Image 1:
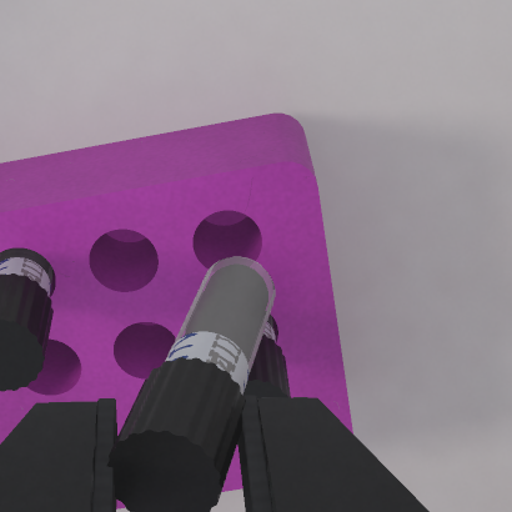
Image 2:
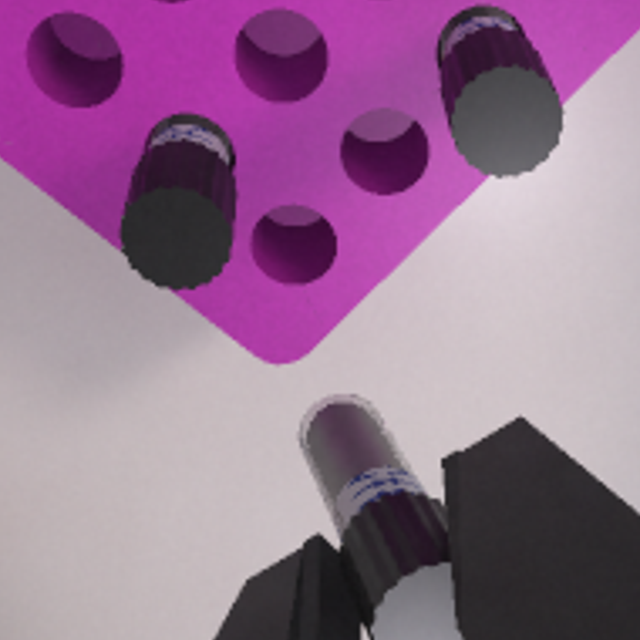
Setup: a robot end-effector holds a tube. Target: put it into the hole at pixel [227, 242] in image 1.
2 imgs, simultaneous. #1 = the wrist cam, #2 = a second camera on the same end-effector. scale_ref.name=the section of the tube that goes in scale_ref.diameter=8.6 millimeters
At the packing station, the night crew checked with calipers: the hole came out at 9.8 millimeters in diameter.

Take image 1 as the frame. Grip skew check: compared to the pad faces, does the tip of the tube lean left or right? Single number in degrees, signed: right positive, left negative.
14.3
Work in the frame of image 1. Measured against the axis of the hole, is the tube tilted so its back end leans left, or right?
left
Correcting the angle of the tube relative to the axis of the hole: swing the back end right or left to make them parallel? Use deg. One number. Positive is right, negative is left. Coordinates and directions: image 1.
12.7
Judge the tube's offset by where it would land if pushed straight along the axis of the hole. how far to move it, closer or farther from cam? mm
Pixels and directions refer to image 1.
farther, 8 mm
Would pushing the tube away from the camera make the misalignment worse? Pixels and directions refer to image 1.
No
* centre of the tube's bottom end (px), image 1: [240, 286]
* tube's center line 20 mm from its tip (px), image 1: [205, 374]
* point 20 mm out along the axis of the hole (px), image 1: [232, 310]
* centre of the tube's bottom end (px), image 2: [339, 429]
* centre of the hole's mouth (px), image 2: [293, 245]
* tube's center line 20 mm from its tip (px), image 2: [384, 518]
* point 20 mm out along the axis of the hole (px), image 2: [294, 327]
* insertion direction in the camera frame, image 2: [-0.10, -0.58, 0.81]
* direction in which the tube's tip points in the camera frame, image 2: [-0.28, -0.45, 0.85]
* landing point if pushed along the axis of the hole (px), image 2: [332, 299]
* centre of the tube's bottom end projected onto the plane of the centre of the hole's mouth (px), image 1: [231, 189]
